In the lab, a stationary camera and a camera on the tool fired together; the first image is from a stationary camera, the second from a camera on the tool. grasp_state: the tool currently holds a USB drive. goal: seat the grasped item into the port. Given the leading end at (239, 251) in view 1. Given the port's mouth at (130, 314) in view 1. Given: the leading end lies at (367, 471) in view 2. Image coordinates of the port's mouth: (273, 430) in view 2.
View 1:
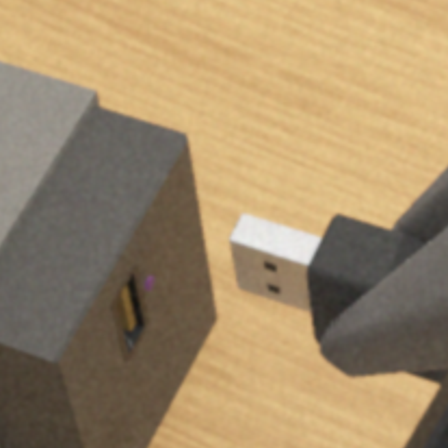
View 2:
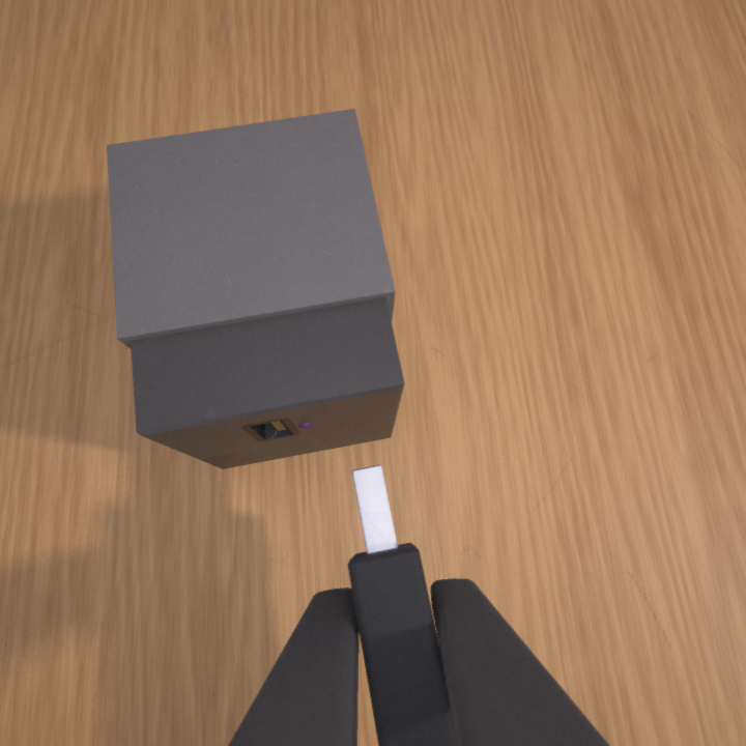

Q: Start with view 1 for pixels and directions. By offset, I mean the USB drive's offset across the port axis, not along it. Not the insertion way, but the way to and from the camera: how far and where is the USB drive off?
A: 6.5 mm too far from the camera
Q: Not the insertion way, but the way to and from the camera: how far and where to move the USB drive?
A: 6.5 mm closer to the camera
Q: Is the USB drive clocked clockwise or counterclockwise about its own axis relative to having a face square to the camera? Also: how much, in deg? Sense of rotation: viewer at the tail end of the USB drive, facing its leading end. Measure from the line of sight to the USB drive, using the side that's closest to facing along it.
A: Clockwise, 30°
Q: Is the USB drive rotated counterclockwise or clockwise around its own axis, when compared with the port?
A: Counterclockwise
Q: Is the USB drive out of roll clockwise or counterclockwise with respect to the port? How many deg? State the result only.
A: Counterclockwise, 2°
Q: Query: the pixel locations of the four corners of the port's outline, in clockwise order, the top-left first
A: (133, 271), (144, 326), (128, 355), (115, 302)
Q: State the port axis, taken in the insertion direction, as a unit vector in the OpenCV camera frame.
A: [-0.91, -0.30, 0.30]
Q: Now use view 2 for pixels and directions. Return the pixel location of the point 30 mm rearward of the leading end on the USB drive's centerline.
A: (408, 682)
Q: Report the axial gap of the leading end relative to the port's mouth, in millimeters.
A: 9.2 mm
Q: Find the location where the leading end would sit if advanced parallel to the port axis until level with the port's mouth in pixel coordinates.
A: (357, 414)
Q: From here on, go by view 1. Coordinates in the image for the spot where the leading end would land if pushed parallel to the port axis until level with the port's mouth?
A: (176, 230)
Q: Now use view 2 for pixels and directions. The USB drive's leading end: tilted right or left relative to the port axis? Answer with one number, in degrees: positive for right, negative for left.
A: 0
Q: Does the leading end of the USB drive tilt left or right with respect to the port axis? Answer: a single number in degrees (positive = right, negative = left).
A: 0
